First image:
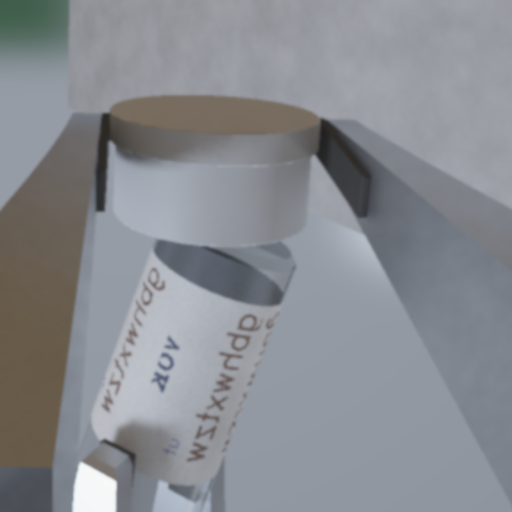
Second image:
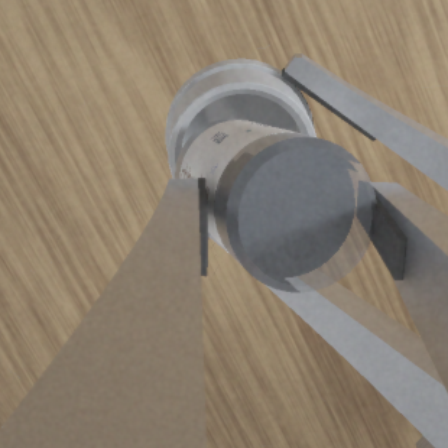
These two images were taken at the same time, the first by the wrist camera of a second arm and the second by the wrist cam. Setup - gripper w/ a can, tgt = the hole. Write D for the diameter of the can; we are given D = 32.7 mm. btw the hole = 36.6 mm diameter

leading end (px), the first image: [232, 230]
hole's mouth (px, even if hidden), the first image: [209, 213]
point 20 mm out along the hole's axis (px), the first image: [205, 295]
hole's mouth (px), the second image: [242, 154]
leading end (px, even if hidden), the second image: [228, 173]
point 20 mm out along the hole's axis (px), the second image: [247, 180]
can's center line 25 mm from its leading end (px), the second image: [251, 186]
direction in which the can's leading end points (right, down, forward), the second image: [-0.18, -0.08, 0.98]
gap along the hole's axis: 5 mm
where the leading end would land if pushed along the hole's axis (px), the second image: [228, 168]
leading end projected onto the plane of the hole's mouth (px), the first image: [233, 212]
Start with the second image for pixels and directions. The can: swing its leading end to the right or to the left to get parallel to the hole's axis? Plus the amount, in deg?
13° right
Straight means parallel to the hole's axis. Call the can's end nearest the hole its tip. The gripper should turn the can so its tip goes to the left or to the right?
So the tip goes to the right.
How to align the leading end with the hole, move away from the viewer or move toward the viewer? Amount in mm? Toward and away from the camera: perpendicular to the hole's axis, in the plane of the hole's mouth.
4 mm toward
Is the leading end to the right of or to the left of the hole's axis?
left
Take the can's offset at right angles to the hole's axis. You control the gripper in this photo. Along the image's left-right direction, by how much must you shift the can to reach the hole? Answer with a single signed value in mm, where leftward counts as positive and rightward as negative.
-5 mm
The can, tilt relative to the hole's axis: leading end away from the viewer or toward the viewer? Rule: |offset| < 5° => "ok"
away
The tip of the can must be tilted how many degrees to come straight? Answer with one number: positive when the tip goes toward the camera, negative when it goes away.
+12°
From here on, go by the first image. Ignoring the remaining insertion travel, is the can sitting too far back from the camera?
Yes.
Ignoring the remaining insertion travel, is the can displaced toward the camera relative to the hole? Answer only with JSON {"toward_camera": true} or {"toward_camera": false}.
{"toward_camera": false}
